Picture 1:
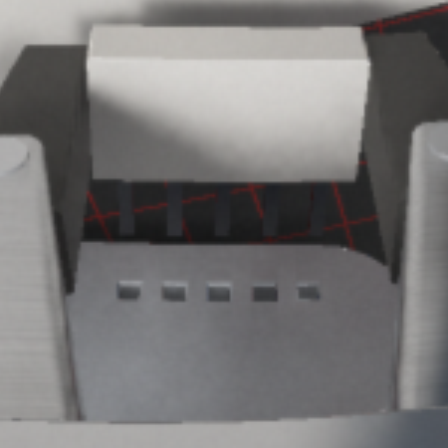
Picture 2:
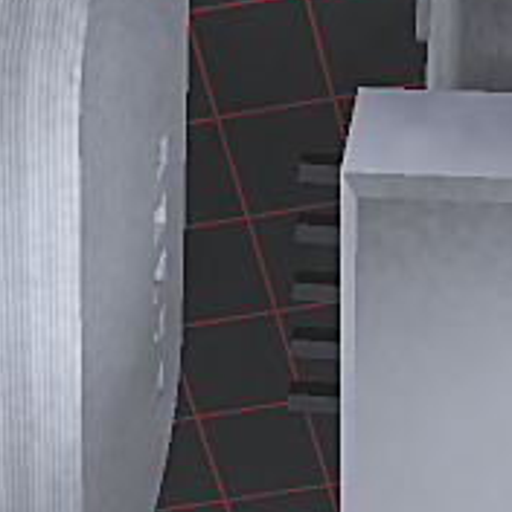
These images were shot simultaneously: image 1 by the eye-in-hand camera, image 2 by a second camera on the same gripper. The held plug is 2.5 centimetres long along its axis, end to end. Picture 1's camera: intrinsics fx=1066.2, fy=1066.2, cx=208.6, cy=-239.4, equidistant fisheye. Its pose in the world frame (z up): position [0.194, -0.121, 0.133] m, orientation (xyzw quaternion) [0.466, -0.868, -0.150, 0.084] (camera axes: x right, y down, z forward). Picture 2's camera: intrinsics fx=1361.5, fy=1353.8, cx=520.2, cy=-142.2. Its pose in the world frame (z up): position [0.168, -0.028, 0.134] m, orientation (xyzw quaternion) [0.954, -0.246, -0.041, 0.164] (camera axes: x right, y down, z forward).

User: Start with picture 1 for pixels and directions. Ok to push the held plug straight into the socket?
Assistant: Yes. It's lined up and straight, so push it straight in.
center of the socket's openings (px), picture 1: (219, 292)
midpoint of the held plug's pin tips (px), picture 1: (221, 231)
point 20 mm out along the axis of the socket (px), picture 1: (224, 164)
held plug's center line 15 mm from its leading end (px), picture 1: (225, 126)
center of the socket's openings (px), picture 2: (160, 276)
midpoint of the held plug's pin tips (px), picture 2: (294, 284)
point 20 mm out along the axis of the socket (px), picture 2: (431, 298)
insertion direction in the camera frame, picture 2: [-0.99, -0.09, -0.04]
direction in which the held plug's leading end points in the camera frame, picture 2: [-1.00, -0.09, -0.04]
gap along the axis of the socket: 9.8 mm
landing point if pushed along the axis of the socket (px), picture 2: (161, 273)
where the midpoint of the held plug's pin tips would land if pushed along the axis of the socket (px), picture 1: (219, 290)
